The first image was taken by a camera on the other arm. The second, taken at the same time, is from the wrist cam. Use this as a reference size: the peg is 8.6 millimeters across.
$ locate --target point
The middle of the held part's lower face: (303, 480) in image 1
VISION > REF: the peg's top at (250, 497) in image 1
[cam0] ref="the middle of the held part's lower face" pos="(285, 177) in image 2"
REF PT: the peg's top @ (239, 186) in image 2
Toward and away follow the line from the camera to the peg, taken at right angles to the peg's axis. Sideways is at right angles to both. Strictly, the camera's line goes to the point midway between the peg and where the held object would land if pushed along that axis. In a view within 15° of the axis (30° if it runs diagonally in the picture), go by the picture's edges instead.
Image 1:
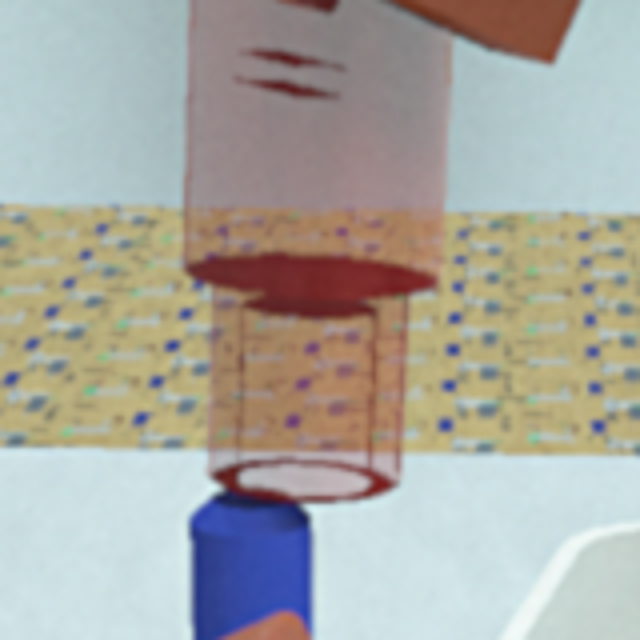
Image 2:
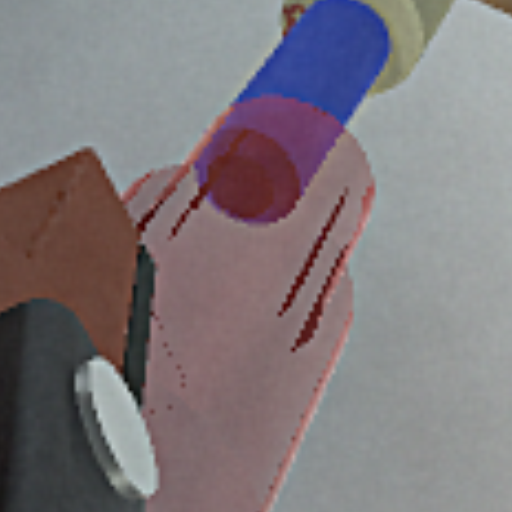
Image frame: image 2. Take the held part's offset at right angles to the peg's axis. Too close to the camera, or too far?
Too close.
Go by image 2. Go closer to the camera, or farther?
Farther.
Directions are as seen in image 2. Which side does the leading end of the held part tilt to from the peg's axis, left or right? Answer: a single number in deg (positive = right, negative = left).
-1.4
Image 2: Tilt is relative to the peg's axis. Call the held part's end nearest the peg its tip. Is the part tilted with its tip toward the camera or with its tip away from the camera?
It's tilted 3.4° with its tip away from the camera.
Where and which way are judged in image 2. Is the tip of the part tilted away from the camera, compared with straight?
Yes
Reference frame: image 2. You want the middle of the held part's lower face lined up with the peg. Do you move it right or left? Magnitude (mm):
2.4 mm left
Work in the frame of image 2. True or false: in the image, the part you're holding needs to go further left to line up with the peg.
True
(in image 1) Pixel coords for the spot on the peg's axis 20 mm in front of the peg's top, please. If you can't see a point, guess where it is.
(245, 207)
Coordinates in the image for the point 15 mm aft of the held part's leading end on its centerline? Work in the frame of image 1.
(312, 264)
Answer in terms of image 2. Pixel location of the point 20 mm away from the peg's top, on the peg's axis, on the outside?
(127, 344)
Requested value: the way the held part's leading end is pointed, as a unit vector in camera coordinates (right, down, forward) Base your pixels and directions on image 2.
[0.38, -0.45, 0.81]
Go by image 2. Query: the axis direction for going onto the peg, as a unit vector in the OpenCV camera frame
[0.42, -0.47, 0.77]
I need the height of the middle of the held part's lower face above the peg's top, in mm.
0.6
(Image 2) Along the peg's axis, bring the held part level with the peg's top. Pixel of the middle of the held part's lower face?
(287, 174)
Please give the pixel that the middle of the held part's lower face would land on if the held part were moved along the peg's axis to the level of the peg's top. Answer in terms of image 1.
(303, 488)
